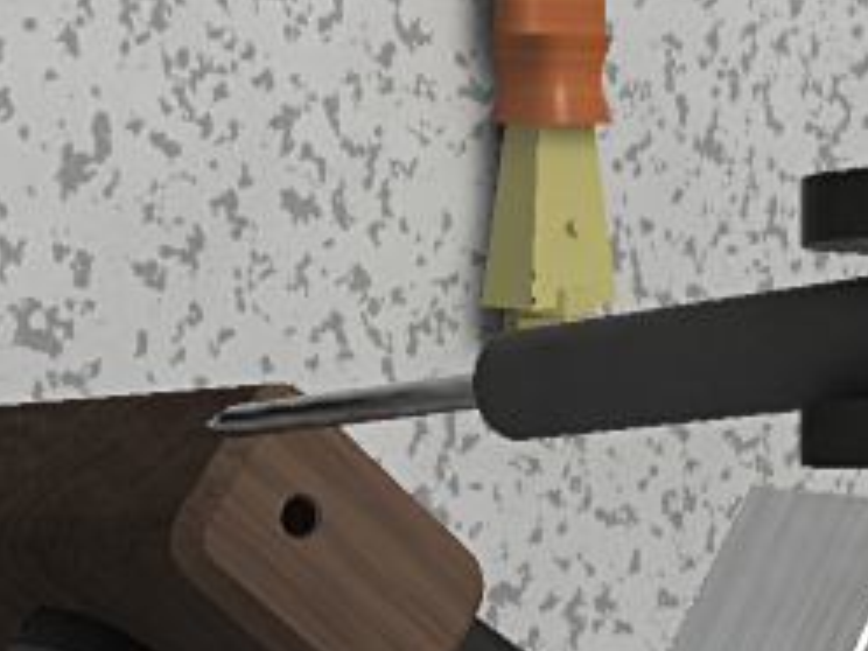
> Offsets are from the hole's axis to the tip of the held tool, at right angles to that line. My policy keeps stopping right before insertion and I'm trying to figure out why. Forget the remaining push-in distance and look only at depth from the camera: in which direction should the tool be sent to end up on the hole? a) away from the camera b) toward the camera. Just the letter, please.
a
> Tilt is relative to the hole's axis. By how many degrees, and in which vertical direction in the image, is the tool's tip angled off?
2.1° down
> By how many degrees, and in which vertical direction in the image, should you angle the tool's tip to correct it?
2.1° up
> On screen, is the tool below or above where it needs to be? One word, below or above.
above
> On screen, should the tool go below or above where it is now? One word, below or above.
below
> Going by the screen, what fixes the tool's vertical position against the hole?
Bring it lower
